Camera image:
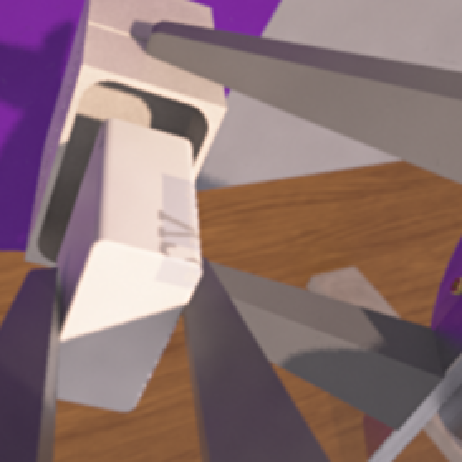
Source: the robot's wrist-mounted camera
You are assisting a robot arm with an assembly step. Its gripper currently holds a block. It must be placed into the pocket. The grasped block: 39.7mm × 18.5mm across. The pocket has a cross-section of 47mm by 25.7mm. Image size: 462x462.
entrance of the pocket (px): (118, 190)
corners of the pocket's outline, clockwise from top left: (87, 73), (217, 112), (142, 283), (32, 257)
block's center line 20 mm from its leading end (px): (118, 268)
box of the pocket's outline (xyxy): [32, 73, 217, 283]
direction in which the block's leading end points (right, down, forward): [-0.03, -0.67, 0.74]
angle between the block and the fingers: 8.0 degrees
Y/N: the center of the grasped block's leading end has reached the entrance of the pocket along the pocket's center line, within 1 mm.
yes
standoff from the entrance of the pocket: 0 mm
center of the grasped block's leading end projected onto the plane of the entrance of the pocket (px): (120, 205)
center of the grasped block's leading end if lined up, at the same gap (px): (118, 190)
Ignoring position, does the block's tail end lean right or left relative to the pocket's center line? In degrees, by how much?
0.2 degrees left
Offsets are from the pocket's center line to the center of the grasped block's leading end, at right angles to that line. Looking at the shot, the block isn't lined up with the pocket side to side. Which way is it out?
Right
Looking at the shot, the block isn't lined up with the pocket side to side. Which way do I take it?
Left
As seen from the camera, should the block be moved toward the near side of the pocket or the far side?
near
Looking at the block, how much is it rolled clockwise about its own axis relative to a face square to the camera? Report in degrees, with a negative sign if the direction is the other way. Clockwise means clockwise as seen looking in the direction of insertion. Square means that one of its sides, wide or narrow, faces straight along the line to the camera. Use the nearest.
+15.0
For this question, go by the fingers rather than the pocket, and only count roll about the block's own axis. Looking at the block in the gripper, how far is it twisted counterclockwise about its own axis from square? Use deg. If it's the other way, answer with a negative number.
-20.9
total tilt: 0.2 degrees
